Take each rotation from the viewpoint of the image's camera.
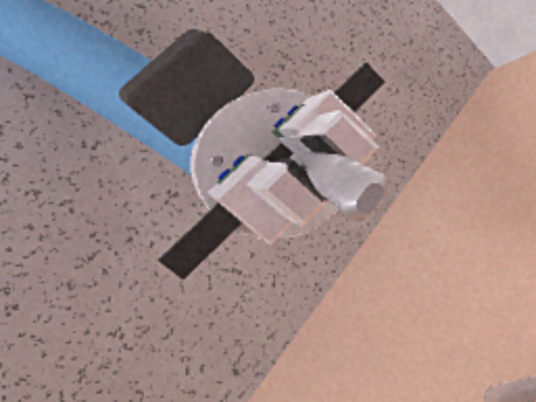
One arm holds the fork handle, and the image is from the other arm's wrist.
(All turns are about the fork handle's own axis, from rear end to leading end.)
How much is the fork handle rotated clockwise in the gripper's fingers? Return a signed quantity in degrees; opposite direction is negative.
-9

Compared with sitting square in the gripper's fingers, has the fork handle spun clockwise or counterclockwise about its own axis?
counterclockwise
